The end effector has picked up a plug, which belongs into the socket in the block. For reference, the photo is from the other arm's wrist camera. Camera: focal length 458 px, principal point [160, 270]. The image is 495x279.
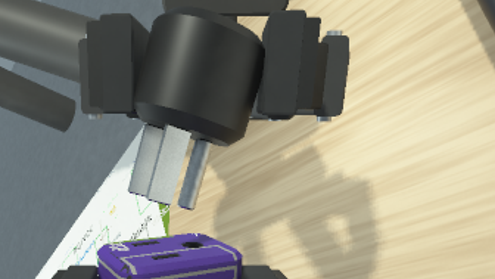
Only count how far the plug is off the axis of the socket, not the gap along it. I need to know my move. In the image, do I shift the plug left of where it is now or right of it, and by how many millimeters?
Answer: Right of it, 2.1 mm
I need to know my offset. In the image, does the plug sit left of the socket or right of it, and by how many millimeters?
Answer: Left of it, 2.1 mm
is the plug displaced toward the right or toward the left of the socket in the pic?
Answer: toward the left
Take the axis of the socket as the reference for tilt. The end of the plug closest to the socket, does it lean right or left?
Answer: It leans left.
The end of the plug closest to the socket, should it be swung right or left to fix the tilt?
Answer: It should be swung right.
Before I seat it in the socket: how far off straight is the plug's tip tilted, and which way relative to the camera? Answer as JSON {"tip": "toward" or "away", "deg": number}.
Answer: {"tip": "toward", "deg": 8}
